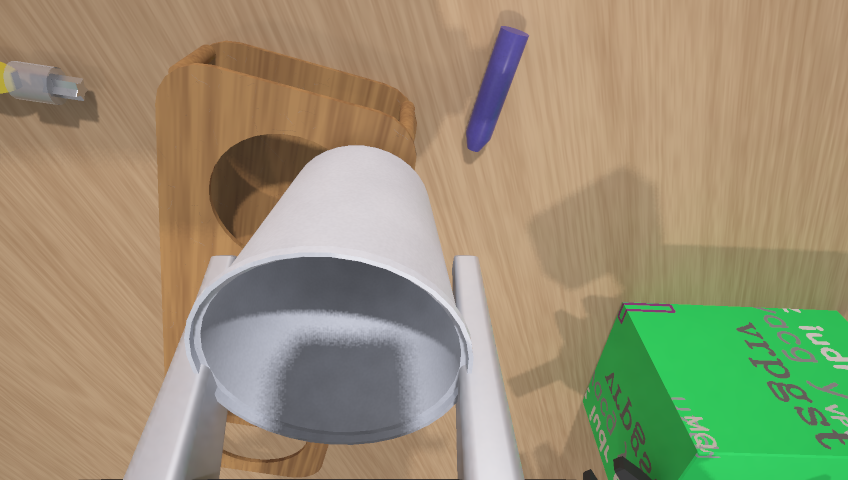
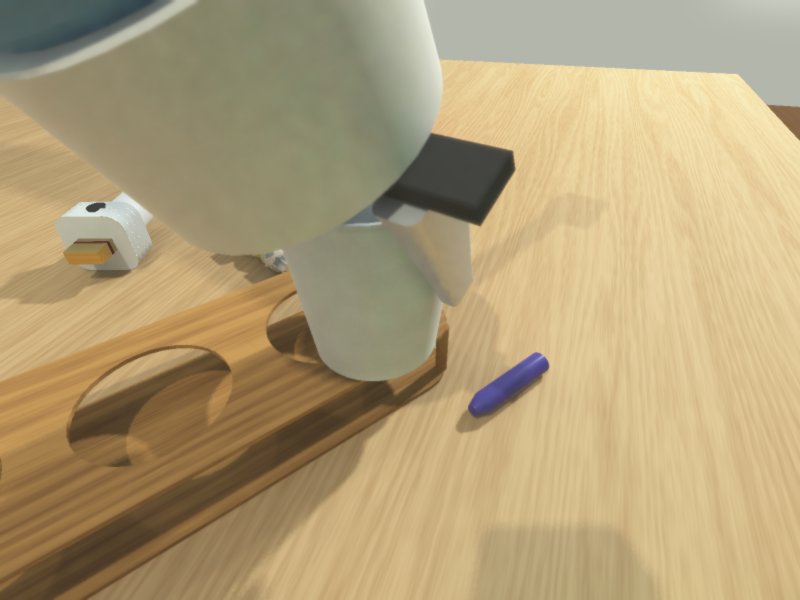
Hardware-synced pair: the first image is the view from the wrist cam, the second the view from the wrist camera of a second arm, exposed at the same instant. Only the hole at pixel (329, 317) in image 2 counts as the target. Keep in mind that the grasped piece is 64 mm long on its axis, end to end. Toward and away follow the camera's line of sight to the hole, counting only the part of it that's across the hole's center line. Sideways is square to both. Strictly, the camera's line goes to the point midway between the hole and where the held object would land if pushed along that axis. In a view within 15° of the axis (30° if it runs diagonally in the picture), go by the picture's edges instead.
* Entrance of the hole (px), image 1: (288, 206)
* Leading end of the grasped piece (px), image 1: (361, 209)
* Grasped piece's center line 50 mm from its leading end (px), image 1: (340, 319)
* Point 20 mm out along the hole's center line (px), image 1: (273, 242)
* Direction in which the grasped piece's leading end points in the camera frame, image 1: [0.00, -0.58, 0.81]
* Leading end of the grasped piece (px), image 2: (376, 335)
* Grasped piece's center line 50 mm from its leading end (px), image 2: (367, 216)
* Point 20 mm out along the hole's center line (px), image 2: (323, 277)
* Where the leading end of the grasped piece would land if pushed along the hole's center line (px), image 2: (376, 340)
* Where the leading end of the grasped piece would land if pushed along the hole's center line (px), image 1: (361, 205)
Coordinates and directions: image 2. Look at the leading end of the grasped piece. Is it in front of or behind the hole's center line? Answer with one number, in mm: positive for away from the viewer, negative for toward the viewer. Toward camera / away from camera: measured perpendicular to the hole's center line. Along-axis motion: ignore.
-17.1
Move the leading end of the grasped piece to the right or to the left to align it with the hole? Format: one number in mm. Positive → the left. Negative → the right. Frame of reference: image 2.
17.1
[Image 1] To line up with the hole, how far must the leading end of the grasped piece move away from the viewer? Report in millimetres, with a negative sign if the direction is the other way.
9.1
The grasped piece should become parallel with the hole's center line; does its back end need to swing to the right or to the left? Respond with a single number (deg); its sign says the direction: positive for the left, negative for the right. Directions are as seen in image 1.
0.0
